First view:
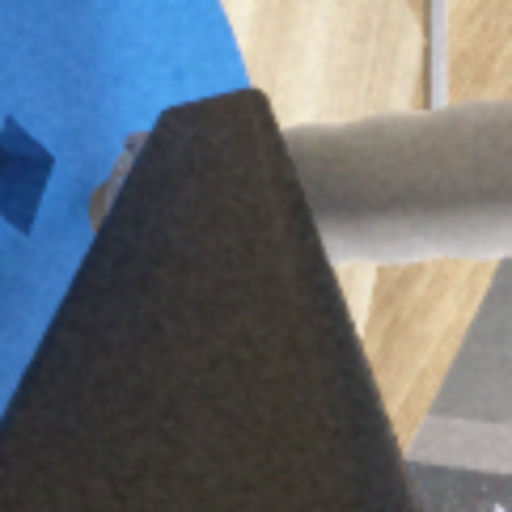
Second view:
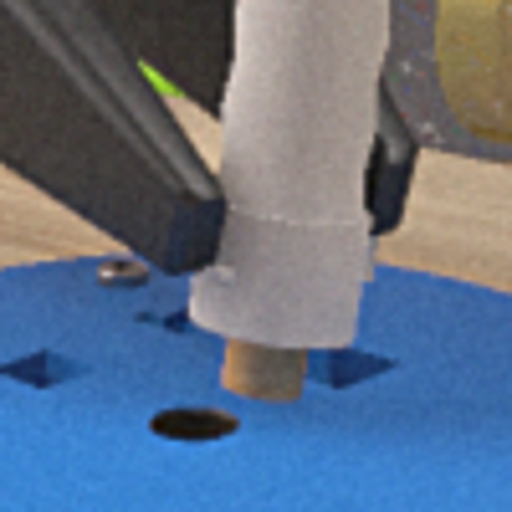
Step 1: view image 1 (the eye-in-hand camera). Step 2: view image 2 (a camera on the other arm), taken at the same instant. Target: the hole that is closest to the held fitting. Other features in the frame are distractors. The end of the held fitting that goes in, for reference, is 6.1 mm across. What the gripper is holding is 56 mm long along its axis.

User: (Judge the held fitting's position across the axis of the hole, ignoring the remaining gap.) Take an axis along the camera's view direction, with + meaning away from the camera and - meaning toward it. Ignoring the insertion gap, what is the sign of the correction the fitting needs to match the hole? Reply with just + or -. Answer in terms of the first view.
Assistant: +

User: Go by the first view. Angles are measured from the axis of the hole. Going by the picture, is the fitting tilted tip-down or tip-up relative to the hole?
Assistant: tip-down

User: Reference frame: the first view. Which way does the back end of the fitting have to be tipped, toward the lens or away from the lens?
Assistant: Away from the lens

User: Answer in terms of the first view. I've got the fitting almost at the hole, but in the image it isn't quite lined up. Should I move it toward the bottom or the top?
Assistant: bottom
